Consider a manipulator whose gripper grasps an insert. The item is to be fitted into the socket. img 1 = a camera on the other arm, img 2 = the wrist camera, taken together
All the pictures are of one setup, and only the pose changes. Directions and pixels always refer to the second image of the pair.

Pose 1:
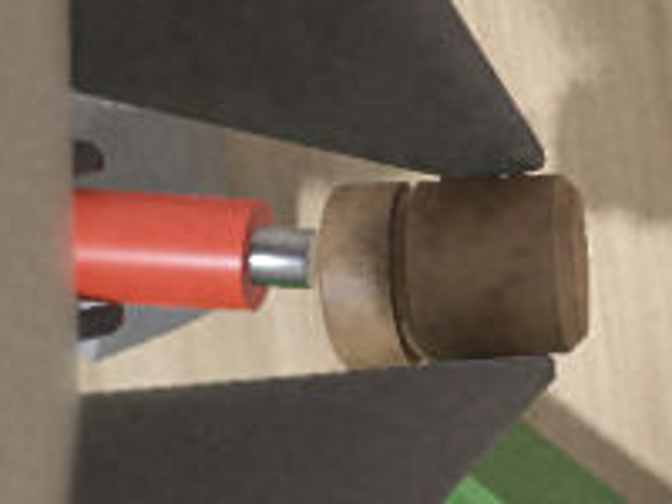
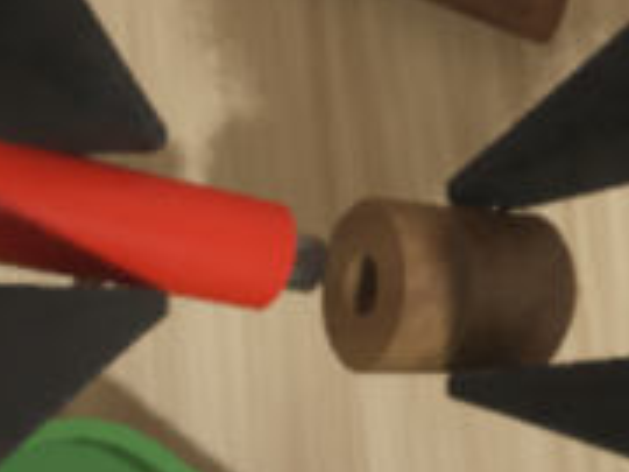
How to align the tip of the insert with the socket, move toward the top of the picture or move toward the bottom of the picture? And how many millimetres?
Down, 2 mm
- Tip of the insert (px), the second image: [312, 265]
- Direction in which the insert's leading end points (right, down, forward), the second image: [0.73, 0.21, 0.65]

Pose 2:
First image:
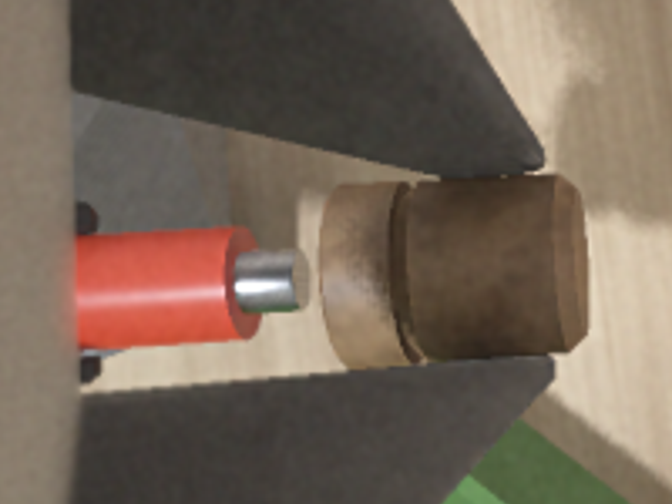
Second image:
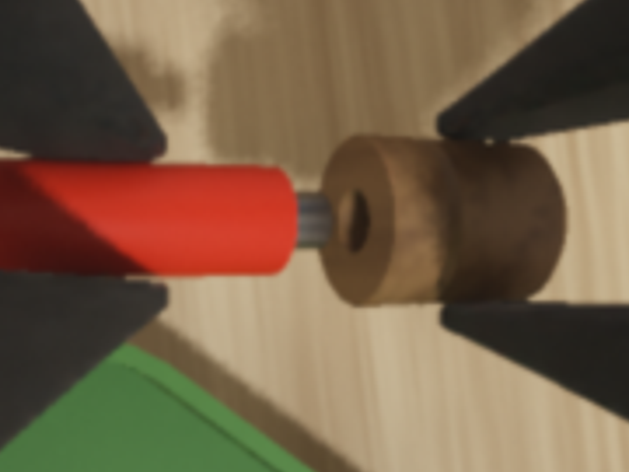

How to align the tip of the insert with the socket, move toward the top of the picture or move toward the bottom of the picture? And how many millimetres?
0 mm
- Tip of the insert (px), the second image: [319, 220]
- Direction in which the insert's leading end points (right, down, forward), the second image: [0.77, 0.01, 0.64]
